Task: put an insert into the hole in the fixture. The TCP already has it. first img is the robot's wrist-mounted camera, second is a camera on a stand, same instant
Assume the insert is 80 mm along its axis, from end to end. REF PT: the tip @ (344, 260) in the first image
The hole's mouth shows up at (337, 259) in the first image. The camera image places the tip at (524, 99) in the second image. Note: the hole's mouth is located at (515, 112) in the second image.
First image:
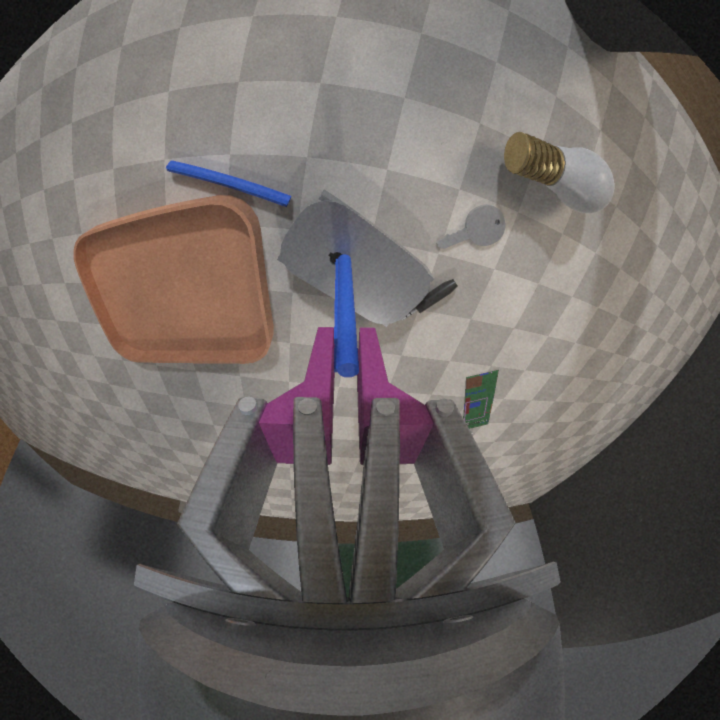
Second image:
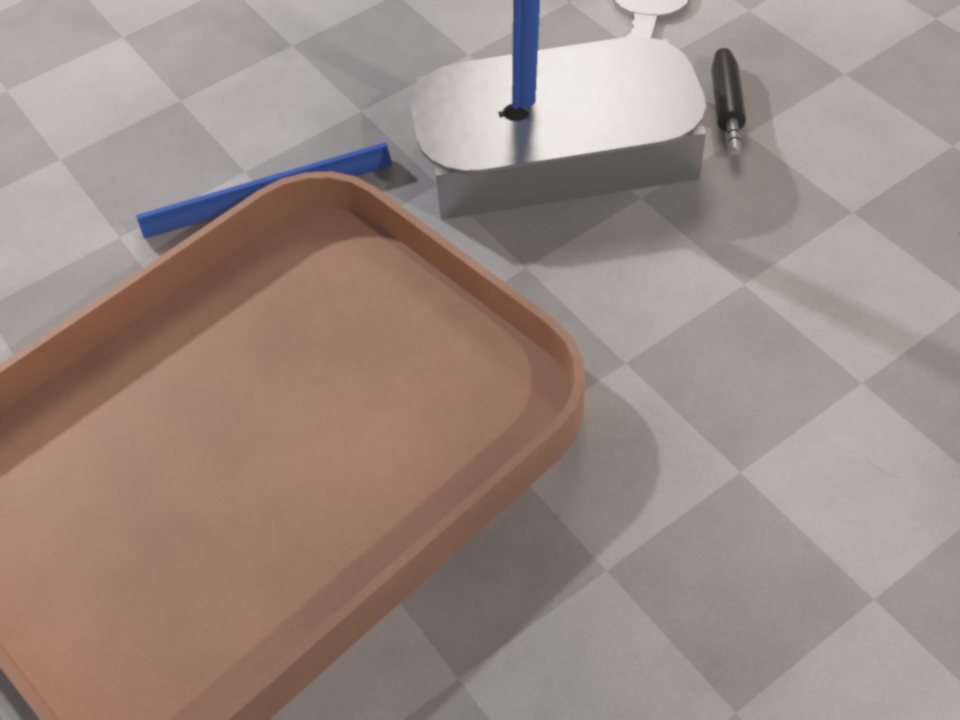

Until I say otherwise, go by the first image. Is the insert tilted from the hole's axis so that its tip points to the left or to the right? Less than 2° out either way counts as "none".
none
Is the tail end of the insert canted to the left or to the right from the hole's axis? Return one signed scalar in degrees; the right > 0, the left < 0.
1
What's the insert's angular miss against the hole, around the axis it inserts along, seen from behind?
35 degrees counterclockwise
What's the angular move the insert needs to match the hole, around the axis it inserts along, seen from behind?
35 degrees clockwise
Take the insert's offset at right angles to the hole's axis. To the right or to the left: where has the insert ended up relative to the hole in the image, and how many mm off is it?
To the right, 4.1 mm
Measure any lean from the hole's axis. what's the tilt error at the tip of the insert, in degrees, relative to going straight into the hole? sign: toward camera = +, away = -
+3°
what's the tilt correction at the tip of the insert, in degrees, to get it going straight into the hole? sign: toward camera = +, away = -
-3°
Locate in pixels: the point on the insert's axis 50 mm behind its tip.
(346, 314)
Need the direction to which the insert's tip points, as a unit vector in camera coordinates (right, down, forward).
[-0.06, -0.72, 0.69]
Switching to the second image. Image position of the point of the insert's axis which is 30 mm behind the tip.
(526, 20)
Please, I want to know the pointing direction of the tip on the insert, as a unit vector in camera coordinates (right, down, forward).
[0.01, 0.57, 0.82]
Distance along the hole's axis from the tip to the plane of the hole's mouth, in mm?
2.1 mm
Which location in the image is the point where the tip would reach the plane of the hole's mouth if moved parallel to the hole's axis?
(524, 105)
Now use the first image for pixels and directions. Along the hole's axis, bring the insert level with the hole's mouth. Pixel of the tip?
(344, 258)
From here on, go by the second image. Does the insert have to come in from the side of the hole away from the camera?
Yes
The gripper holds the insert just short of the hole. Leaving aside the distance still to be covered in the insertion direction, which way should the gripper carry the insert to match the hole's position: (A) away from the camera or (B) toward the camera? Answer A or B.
B
